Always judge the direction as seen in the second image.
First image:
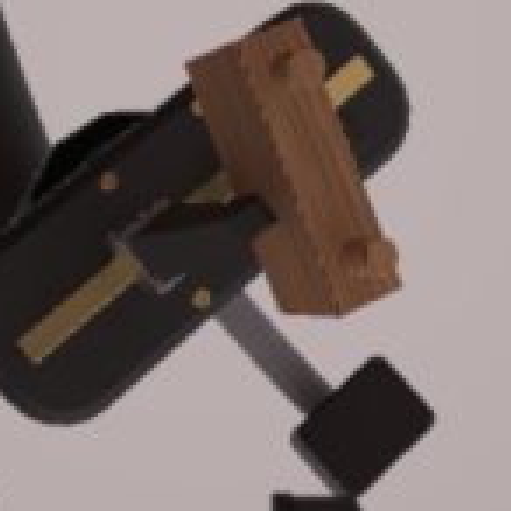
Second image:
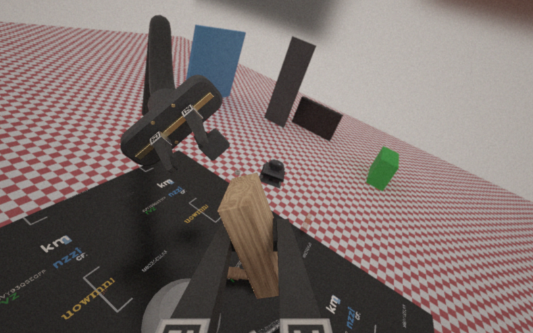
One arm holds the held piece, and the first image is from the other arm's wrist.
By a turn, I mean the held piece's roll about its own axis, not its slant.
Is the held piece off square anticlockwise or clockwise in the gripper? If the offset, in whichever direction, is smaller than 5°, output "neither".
anticlockwise
